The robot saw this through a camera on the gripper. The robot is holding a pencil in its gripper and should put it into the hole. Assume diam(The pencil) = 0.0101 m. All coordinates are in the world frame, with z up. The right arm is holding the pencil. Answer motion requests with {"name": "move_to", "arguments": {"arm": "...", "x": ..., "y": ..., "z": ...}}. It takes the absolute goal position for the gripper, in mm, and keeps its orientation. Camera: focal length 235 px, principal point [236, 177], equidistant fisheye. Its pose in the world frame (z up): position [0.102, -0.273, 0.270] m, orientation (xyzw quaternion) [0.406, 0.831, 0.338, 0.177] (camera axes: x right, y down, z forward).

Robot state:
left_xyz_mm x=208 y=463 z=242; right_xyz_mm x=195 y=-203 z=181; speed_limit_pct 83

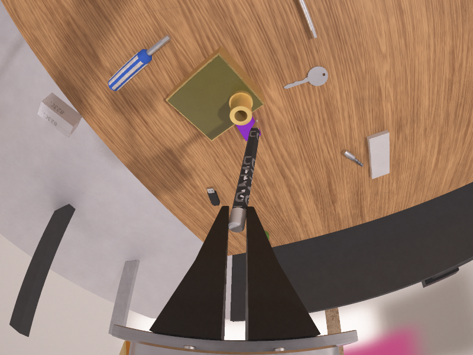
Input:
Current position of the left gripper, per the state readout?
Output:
x=208 y=463 z=242

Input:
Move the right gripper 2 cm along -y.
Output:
{"name": "move_to", "arguments": {"arm": "right", "x": 195, "y": -223, "z": 181}}

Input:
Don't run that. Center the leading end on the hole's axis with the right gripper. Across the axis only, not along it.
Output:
{"name": "move_to", "arguments": {"arm": "right", "x": 205, "y": -216, "z": 181}}
